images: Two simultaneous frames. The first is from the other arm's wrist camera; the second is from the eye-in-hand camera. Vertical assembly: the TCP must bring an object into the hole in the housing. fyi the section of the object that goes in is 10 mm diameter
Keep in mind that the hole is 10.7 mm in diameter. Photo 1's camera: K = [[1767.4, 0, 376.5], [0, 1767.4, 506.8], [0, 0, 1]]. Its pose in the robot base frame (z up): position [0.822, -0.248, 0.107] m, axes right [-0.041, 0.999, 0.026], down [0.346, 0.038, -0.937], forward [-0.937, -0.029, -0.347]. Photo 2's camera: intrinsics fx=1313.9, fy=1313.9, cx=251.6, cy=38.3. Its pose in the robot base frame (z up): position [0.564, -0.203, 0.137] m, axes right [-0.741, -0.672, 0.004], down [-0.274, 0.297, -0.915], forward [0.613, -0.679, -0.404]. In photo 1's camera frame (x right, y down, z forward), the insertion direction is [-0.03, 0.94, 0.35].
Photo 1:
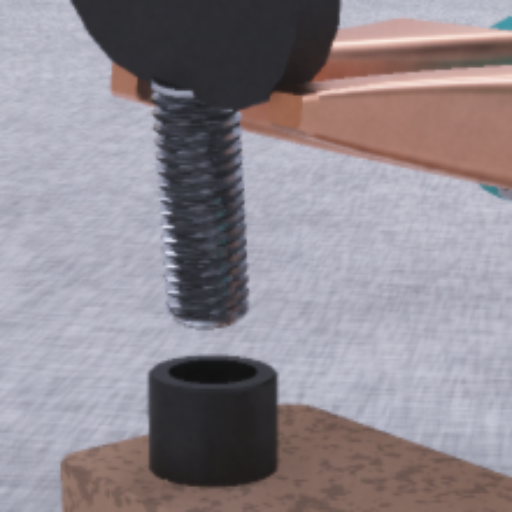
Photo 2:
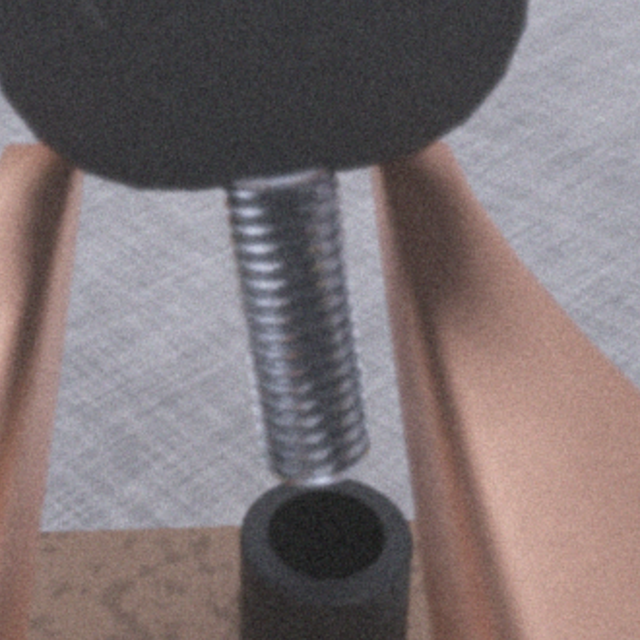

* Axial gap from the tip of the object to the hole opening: 7.6 mm
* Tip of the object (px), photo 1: [208, 312]

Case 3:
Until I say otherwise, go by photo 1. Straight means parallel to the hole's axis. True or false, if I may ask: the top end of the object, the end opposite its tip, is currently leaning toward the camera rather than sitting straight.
True
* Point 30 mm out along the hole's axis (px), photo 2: [336, 248]
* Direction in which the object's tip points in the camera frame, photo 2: [0.13, 0.96, 0.26]

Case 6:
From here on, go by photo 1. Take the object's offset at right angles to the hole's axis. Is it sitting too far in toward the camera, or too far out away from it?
Too far in toward the camera

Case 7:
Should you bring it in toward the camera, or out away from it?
Out away from it
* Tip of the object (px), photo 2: [316, 456]
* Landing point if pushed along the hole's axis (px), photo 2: [314, 522]

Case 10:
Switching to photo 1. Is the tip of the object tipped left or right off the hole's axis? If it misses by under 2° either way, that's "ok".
Right

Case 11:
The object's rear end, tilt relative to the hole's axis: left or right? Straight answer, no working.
Left

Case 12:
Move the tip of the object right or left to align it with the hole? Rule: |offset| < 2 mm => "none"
none
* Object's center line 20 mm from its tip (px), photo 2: [289, 248]
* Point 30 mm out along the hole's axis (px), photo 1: [211, 116]
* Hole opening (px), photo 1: [213, 371]
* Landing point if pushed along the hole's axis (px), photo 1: [208, 375]
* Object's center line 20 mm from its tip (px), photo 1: [198, 148]
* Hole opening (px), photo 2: [326, 533]
